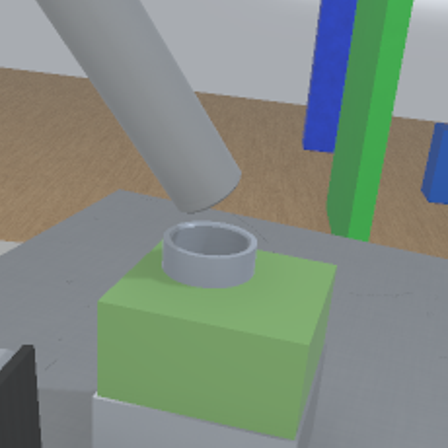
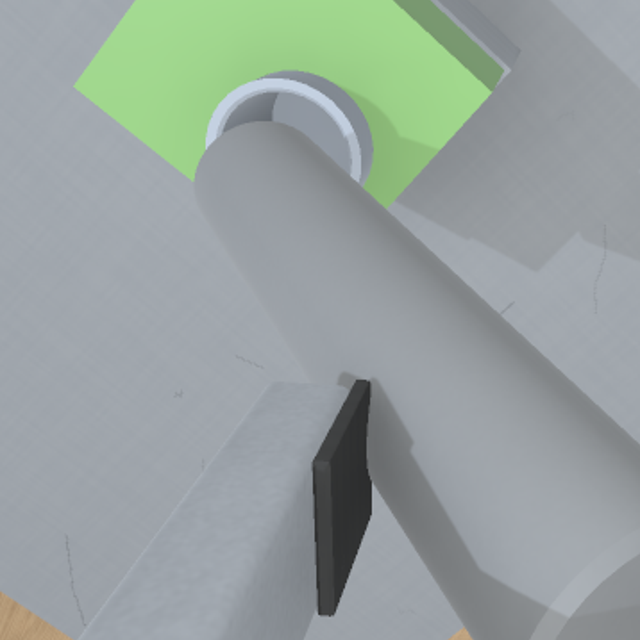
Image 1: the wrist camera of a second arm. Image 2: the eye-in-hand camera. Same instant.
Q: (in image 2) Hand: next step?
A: Tilt the held part's rear end 34° left and 7° up in the image, pivoting on its leading end. Move the held part 0.9 mm left and 0.9 mm up in the image. Then push it straight in.
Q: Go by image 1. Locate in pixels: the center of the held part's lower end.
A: [210, 192]
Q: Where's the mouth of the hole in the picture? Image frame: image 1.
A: [210, 238]
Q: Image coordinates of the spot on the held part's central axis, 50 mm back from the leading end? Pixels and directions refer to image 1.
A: [123, 54]
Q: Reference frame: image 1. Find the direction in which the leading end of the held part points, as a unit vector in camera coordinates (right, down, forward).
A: [0.42, 0.72, 0.55]
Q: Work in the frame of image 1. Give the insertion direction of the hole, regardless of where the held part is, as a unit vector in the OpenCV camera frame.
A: [-0.13, 0.90, 0.42]
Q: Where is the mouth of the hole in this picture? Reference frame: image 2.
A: [283, 156]
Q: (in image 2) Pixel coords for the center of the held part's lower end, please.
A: [261, 181]
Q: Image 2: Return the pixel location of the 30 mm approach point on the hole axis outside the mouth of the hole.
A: [227, 197]
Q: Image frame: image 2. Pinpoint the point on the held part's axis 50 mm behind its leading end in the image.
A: [361, 300]
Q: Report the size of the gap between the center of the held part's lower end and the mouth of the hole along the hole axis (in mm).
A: 16.3 mm
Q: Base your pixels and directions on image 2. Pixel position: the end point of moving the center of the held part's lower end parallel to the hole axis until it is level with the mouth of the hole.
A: [289, 160]
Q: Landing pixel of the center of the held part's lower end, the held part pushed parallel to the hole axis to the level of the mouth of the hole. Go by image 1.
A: [207, 237]
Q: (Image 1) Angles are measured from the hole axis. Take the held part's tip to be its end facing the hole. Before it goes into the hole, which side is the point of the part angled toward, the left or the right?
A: It's angled toward the right.
